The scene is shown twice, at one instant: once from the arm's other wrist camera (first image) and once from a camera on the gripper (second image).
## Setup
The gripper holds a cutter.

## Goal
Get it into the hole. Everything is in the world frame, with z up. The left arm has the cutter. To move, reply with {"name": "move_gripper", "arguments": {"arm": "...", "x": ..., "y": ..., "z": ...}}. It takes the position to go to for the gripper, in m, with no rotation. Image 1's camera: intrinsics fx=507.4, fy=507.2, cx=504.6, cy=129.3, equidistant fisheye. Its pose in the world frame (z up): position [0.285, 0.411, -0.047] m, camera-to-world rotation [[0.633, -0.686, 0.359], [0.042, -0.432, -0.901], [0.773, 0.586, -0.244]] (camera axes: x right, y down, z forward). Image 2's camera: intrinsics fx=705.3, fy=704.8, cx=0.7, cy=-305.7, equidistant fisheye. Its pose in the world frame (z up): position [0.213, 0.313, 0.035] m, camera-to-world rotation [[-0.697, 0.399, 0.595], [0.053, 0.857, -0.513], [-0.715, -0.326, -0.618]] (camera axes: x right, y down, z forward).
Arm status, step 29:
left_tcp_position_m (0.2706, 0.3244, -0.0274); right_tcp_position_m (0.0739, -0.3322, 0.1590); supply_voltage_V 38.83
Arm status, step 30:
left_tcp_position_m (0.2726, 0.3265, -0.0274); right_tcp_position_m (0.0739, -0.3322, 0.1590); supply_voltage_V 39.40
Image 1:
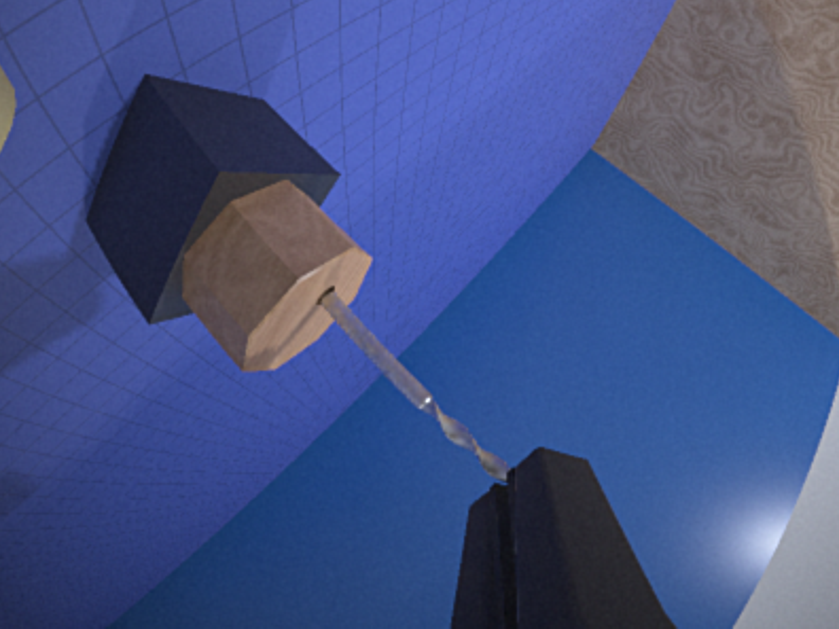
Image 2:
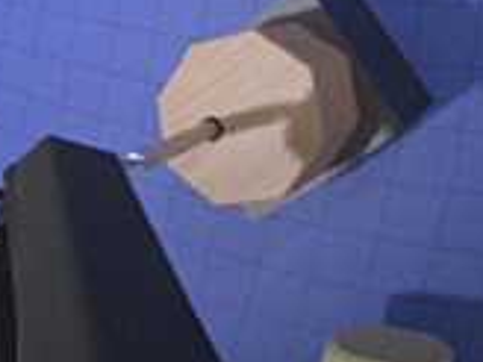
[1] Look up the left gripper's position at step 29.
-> (0.2706, 0.3244, -0.0274)
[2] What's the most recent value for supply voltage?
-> 39.40 V
